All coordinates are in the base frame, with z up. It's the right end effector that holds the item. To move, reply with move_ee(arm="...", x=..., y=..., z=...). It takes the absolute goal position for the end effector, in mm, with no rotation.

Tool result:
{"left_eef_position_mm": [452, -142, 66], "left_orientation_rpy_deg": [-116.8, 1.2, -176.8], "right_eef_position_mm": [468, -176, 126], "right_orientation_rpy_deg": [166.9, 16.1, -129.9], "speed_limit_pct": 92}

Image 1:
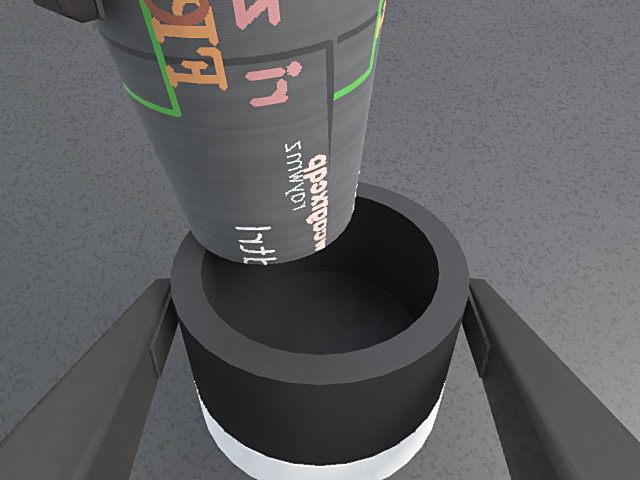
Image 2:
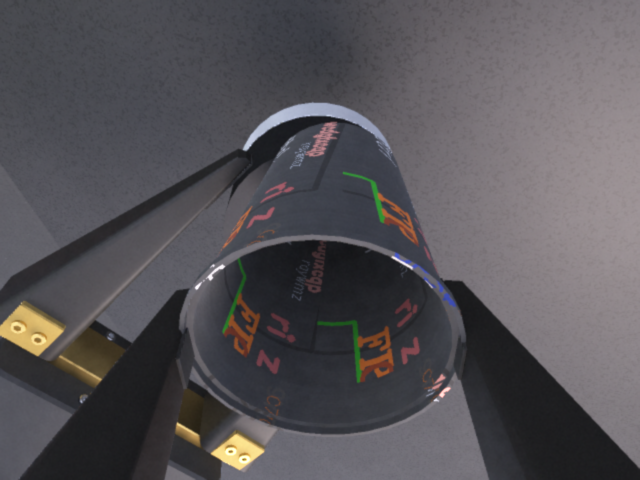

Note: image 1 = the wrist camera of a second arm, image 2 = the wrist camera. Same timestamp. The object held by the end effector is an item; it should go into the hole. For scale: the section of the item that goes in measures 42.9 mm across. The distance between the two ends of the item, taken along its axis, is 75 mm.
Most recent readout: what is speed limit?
92%
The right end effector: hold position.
move_ee(arm="right", x=468, y=-176, z=126)
